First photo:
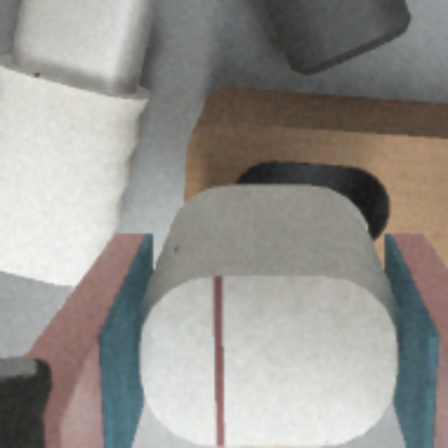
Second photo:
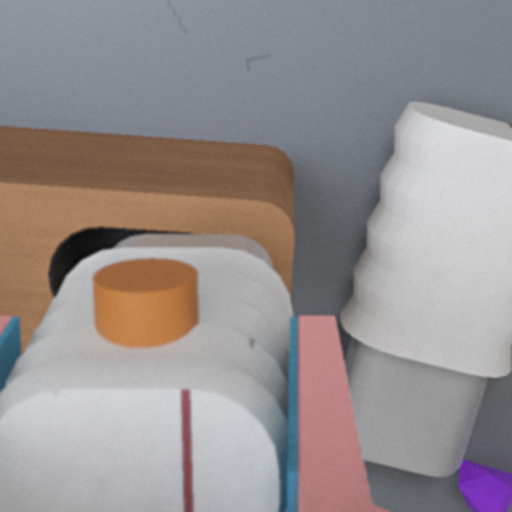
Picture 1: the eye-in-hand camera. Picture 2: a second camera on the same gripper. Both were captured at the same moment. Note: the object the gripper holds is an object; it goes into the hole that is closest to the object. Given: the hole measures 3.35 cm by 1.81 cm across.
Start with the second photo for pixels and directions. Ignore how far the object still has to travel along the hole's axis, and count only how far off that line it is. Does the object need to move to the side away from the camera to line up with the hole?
Yes
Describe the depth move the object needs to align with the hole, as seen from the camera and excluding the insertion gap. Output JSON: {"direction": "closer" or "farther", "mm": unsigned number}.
{"direction": "farther", "mm": 5.0}
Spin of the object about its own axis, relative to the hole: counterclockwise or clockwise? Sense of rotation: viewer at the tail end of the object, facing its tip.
counterclockwise
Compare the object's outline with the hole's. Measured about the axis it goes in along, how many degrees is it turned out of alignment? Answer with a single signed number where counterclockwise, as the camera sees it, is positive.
+4 degrees
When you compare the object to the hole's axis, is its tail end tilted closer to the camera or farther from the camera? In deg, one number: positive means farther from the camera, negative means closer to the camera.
1
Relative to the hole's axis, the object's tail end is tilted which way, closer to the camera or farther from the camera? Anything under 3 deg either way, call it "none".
none
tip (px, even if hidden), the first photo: [268, 219]
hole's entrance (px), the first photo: [309, 207]
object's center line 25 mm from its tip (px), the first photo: [268, 253]
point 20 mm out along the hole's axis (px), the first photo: [314, 235]
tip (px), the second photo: [189, 272]
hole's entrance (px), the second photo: [142, 279]
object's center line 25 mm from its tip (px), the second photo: [175, 325]
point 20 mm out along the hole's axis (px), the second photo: [126, 318]
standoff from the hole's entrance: 2.0 mm
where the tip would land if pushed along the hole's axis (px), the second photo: [190, 269]
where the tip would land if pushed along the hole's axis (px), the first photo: [268, 216]
